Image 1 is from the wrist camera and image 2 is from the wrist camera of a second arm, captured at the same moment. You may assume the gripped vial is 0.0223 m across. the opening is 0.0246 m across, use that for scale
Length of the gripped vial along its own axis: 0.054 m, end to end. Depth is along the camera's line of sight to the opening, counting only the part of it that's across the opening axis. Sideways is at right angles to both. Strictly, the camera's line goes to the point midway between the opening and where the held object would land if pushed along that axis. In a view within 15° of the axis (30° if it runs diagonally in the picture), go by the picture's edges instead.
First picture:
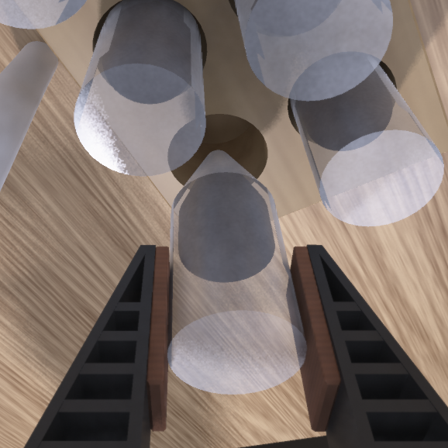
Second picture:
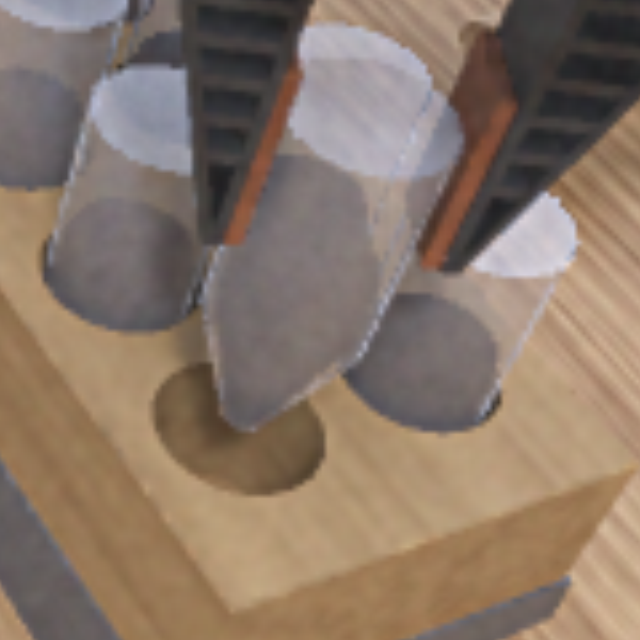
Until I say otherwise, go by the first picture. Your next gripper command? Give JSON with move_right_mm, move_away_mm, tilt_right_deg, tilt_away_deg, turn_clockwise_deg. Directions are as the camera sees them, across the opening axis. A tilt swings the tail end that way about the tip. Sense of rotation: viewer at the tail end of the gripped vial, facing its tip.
{"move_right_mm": 0.0, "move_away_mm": 0.4, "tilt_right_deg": 0, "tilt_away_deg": 0, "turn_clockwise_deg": 0}

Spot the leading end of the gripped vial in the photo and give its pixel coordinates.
(217, 159)

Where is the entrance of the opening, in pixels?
(217, 157)

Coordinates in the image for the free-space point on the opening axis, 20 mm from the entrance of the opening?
(222, 210)

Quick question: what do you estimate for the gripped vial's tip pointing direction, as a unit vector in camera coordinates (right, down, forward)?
[-0.01, -0.58, 0.81]

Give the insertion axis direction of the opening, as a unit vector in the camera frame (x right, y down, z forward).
[0.00, -0.58, 0.81]

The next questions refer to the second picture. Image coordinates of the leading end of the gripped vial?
(241, 416)

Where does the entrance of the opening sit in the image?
(239, 426)

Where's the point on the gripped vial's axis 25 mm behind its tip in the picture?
(295, 289)

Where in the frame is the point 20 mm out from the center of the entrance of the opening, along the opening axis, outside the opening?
(280, 327)

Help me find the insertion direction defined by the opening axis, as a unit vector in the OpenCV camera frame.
[-0.12, 0.65, 0.75]

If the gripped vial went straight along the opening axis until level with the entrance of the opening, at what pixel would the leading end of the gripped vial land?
(238, 424)

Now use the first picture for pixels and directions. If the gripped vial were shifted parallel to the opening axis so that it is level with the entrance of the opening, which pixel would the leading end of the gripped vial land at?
(217, 155)
